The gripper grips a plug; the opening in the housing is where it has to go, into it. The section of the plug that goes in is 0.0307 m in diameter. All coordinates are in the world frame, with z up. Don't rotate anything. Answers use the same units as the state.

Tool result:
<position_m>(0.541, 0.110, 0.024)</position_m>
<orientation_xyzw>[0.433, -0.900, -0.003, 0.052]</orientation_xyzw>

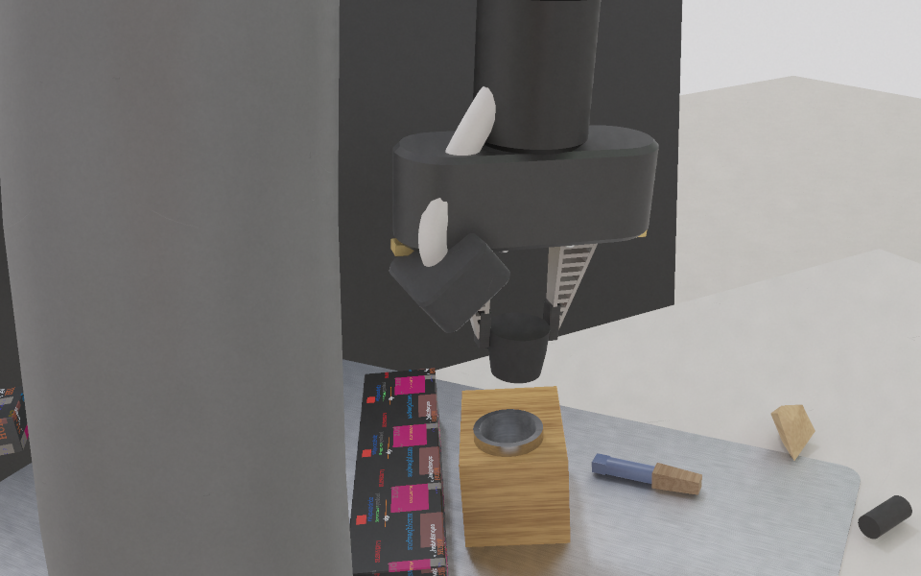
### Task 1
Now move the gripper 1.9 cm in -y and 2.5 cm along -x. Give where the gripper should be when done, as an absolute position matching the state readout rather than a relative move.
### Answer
(0.516, 0.091, 0.024)
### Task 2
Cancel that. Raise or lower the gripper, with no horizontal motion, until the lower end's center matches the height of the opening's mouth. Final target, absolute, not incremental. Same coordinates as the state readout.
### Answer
(0.541, 0.110, -0.009)
